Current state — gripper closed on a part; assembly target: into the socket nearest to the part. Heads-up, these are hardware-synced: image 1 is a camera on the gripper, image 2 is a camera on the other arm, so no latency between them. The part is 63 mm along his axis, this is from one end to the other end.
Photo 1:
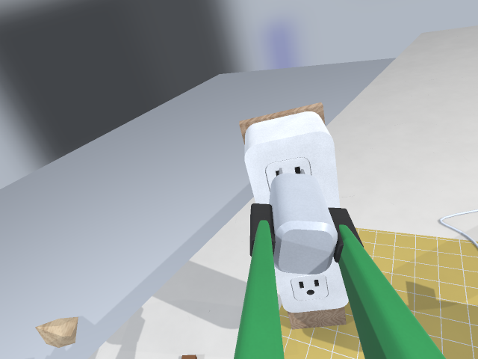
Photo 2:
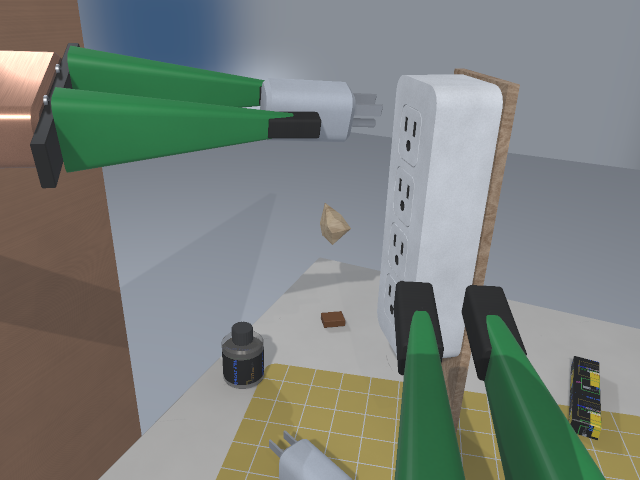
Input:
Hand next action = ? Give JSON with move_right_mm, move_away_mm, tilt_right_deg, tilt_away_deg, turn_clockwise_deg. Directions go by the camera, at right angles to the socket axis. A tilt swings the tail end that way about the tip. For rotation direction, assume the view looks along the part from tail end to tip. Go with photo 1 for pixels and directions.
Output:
{"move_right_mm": 0.0, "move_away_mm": 12.9, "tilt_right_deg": 0, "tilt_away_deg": 3, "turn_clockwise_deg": -16}
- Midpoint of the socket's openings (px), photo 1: (289, 180)
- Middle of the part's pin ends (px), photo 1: (289, 180)
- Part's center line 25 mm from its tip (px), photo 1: (294, 203)
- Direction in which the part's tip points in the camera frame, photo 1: [0.09, -0.48, 0.87]
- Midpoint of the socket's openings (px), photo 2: (409, 135)
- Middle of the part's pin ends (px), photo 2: (376, 113)
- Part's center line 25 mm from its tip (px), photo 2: (333, 111)
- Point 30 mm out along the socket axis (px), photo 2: (359, 137)
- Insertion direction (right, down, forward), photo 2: [0.97, -0.07, 0.22]
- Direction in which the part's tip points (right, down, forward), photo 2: [0.97, -0.02, 0.24]
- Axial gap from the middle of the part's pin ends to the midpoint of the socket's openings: 21 mm
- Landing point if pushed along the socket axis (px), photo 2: (411, 112)
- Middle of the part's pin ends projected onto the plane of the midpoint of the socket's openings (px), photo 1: (286, 164)
